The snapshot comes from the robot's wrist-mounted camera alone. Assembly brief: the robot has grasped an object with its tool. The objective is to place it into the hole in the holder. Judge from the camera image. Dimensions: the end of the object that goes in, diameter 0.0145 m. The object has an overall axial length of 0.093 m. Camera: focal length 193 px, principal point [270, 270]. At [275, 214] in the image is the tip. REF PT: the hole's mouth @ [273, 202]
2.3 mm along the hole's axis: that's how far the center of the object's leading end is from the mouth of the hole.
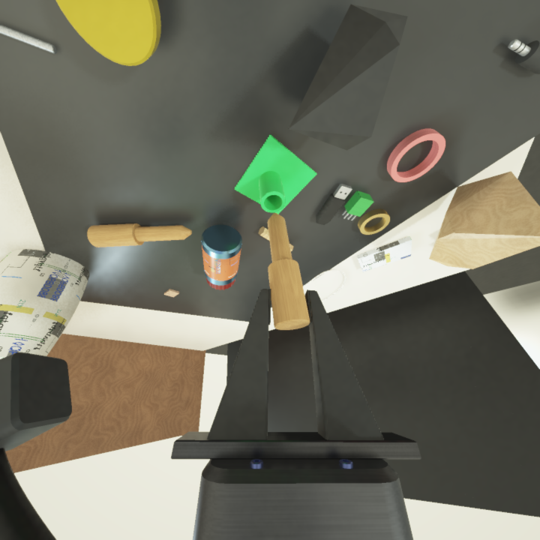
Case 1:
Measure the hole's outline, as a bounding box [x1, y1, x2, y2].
[264, 194, 282, 210]

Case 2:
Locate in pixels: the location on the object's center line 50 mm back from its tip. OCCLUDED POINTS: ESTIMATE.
[282, 264]

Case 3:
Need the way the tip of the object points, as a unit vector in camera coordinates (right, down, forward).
[-0.10, -0.86, 0.51]

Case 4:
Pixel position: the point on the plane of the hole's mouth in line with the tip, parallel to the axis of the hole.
[274, 212]

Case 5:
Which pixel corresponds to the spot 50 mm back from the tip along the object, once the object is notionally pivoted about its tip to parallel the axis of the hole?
[282, 262]

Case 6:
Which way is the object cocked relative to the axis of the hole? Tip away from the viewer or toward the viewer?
toward

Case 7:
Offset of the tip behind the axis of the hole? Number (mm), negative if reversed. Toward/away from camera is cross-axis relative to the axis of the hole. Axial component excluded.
10.2

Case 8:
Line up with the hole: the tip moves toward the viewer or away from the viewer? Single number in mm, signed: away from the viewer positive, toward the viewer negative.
-10.2

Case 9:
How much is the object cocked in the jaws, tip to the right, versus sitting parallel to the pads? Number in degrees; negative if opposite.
-6

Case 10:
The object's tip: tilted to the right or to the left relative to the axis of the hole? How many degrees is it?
0 degrees
